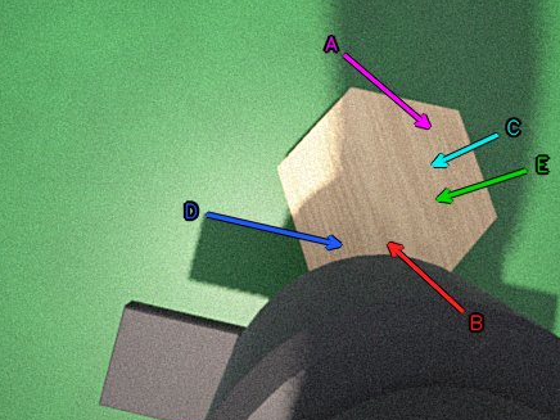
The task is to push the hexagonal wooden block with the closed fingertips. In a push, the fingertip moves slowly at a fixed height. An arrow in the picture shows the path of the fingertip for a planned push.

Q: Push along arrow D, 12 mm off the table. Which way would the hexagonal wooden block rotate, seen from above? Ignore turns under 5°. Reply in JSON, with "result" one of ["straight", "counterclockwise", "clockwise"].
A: {"result": "counterclockwise"}
